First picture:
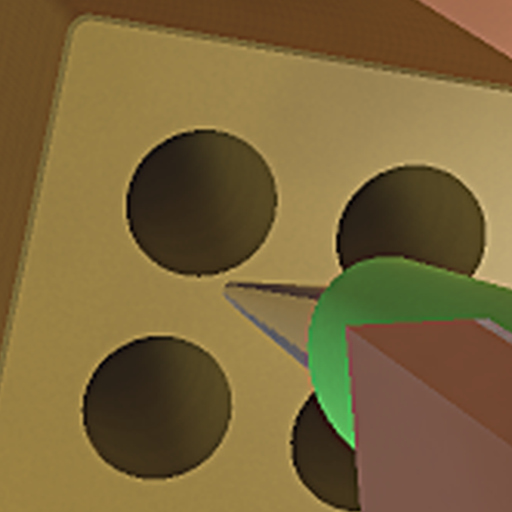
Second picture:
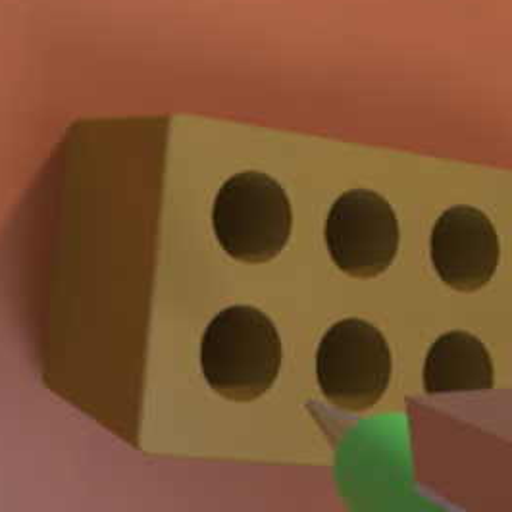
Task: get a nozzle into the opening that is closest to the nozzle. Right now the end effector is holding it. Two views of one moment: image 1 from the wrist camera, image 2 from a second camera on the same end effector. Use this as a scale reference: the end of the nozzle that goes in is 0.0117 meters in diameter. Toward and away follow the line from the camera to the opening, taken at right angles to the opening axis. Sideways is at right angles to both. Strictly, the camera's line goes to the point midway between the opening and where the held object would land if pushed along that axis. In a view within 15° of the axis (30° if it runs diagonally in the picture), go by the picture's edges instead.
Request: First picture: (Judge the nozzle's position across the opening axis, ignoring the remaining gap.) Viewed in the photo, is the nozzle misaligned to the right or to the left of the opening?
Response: Left
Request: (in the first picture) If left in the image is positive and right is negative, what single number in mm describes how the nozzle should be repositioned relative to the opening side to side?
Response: -3.7 mm
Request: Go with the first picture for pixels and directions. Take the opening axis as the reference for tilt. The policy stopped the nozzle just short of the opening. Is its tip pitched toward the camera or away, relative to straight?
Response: Its tip is pitched away from the camera.
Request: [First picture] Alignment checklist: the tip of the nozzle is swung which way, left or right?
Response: left
